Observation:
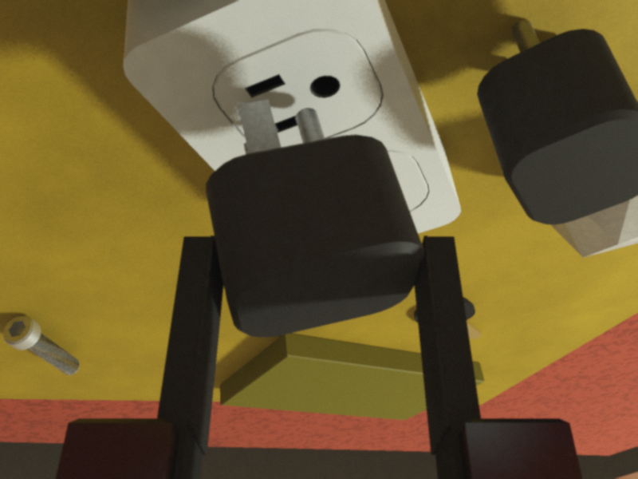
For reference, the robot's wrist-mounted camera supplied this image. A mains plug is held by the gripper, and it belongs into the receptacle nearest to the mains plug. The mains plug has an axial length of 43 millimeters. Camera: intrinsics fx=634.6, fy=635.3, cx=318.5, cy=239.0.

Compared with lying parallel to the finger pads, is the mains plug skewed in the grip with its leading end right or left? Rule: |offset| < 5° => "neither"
Left
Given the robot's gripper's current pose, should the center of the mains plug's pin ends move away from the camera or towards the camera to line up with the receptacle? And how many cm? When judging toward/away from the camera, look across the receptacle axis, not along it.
Towards, 0.2 cm
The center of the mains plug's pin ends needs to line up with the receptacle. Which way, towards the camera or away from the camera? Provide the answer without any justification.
Towards
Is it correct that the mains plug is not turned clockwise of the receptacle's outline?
No
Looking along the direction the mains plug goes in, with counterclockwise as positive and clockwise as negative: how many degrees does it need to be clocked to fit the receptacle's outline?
23°
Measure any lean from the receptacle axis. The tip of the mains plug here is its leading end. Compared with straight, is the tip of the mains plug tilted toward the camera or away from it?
The tip is tilted 3° toward the camera.
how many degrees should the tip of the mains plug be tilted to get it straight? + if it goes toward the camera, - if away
-3°
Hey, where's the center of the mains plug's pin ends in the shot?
[278, 118]
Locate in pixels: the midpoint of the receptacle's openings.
[299, 96]
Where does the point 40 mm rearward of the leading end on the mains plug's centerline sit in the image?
[324, 284]
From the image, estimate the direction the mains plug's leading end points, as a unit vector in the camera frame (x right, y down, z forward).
[-0.24, -0.85, 0.47]
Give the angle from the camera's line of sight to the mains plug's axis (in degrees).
51°
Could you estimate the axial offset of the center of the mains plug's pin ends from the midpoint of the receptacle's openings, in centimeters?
0.4 cm
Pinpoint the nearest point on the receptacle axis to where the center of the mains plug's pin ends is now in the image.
[301, 109]
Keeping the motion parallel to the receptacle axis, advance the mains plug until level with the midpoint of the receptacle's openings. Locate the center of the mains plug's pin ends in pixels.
[277, 105]
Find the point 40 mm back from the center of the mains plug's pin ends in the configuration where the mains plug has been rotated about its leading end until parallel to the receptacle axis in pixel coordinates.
[296, 283]
